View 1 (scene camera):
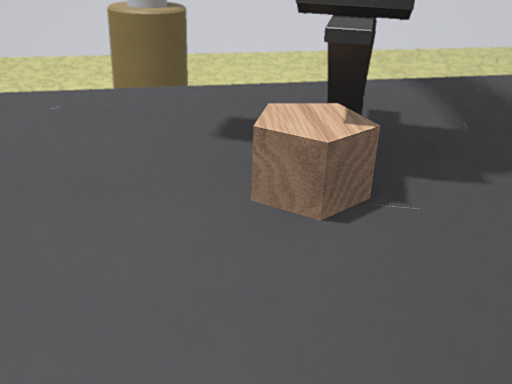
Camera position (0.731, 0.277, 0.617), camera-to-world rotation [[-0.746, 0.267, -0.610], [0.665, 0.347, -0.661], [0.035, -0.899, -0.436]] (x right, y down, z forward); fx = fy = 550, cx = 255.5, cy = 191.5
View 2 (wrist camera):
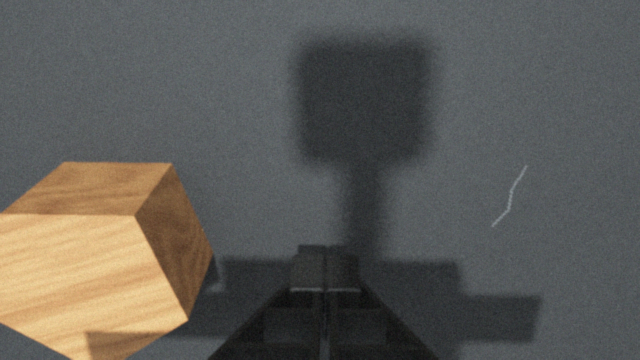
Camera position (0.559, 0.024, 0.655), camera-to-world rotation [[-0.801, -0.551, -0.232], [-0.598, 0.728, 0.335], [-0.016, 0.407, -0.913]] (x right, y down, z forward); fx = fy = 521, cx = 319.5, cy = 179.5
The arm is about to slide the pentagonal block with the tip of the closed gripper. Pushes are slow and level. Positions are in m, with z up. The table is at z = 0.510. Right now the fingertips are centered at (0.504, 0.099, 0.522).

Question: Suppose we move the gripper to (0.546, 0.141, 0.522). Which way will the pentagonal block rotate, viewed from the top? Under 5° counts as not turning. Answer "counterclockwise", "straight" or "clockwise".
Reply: clockwise
